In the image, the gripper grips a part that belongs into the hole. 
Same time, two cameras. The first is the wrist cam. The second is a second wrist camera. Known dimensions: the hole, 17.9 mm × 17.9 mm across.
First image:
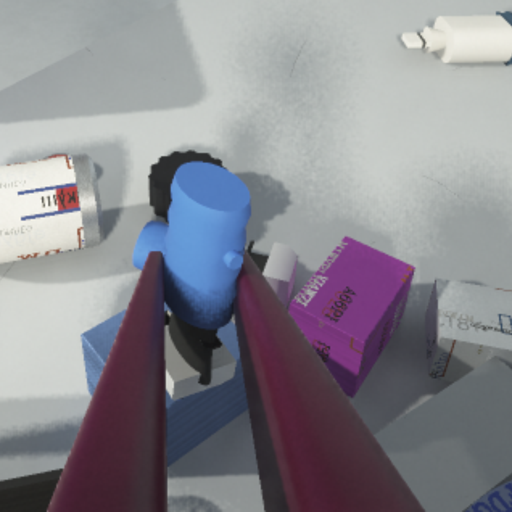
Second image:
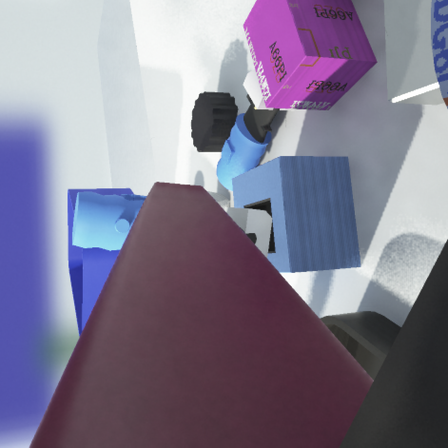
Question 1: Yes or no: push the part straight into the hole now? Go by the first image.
No. Swing the part's tail end 6.3 degrees left and 6.2 degrees toward the camera, pivoting on its tip. Roll it 9.9 degrees counterclockwise, as seen from its tail end. Shift the part 6.6 mm left and 17.3 mm away from the camera. Then guide it straight in.
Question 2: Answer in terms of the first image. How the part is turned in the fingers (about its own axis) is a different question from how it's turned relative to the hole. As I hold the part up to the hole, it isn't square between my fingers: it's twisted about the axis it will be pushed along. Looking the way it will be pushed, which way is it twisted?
Counterclockwise
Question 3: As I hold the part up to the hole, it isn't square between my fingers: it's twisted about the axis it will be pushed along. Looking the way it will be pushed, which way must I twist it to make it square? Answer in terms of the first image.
Clockwise
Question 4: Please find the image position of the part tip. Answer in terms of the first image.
(185, 372)
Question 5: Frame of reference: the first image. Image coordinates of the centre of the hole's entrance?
(160, 345)
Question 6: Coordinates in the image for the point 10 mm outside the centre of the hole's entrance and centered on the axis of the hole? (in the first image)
(159, 322)
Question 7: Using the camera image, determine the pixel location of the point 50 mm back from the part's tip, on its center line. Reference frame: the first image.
(208, 213)
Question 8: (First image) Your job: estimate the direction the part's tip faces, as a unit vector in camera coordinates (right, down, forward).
[-0.09, 0.89, 0.46]
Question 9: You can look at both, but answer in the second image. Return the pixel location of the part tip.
(258, 238)
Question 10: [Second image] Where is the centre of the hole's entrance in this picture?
(258, 227)
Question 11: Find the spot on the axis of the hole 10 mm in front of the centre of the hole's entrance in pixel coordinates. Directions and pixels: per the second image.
(234, 228)
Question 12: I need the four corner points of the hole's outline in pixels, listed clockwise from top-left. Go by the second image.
(244, 207), (269, 200), (274, 251), (248, 252)
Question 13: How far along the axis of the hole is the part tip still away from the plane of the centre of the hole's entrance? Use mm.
10.9 mm
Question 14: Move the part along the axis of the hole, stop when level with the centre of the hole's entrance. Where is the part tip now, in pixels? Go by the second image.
(288, 236)
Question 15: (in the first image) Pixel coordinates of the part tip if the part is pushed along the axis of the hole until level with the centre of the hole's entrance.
(185, 398)
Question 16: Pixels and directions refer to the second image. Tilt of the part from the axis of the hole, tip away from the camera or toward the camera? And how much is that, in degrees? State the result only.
Toward, 1.8 degrees
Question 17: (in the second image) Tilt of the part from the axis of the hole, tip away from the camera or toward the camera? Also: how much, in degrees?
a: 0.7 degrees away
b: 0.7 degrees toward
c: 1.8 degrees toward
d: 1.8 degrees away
c
